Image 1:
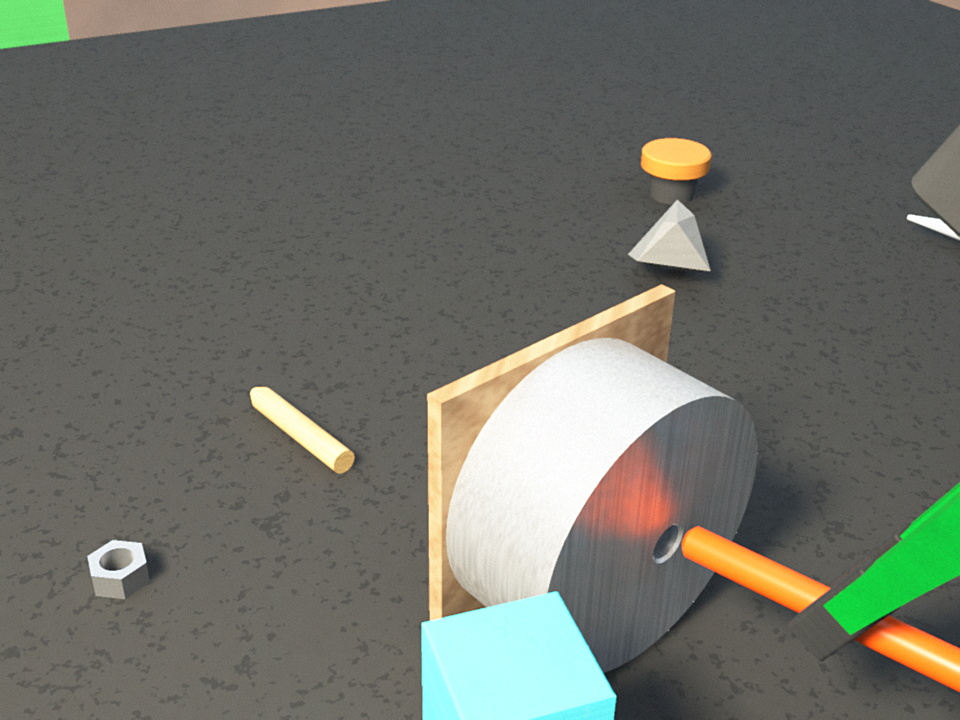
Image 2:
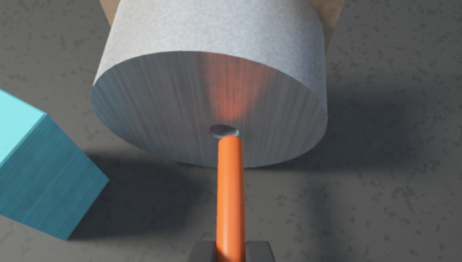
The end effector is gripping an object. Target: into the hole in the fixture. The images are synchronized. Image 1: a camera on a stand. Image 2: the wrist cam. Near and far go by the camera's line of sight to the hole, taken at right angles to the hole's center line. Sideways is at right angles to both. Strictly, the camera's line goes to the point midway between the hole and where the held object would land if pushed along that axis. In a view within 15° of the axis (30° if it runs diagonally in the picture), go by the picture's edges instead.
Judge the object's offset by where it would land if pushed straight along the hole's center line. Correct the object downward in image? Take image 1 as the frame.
Yes
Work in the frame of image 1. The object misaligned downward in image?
No
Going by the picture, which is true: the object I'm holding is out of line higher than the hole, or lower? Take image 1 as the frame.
higher
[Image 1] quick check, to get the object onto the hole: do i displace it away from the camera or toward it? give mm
toward the camera, 1 mm
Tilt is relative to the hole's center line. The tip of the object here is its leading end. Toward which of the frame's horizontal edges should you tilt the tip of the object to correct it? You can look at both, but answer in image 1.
Toward the top edge
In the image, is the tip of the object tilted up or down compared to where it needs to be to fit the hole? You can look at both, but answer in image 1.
down
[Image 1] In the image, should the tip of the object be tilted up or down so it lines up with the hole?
up
